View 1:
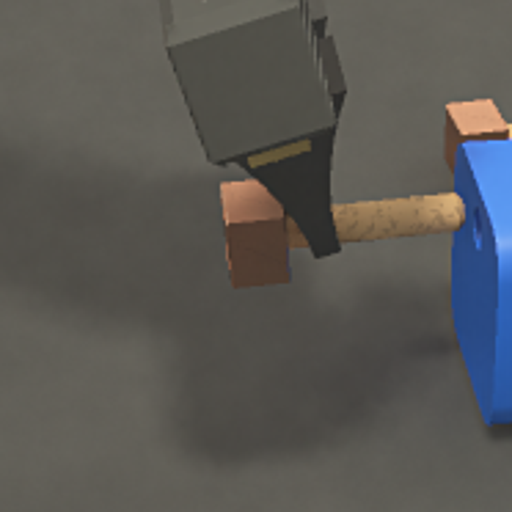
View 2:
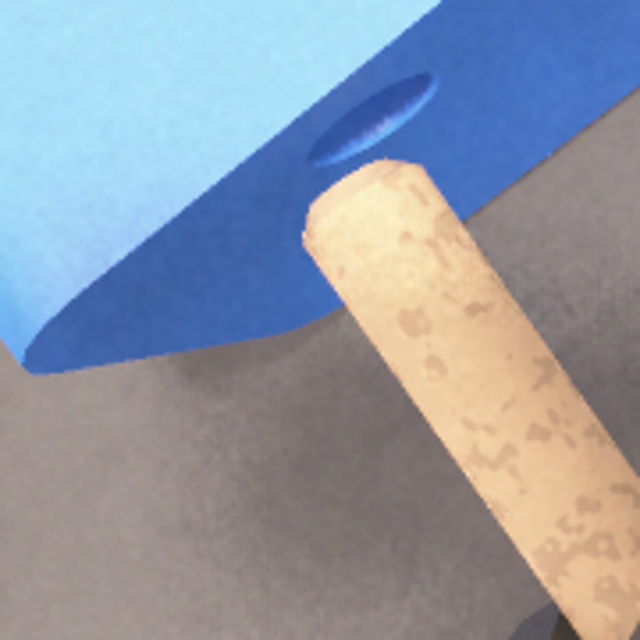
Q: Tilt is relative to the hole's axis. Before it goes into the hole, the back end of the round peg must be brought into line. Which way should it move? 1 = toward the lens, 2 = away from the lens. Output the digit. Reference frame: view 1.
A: 1
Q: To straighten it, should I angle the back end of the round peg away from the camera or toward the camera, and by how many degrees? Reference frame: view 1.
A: Toward the camera, 2.5 degrees
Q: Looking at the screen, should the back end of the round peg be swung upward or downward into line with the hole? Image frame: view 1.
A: upward
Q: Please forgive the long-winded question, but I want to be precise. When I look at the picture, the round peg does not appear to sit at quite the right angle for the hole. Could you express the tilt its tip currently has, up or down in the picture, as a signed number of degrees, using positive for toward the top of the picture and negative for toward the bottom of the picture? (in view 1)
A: +1.7°
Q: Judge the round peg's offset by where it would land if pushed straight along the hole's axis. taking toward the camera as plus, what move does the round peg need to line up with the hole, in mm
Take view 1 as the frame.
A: +1.0 mm
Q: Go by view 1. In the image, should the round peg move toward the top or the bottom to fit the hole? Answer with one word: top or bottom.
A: bottom
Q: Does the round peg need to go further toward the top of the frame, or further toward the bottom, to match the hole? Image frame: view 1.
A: Further toward the bottom
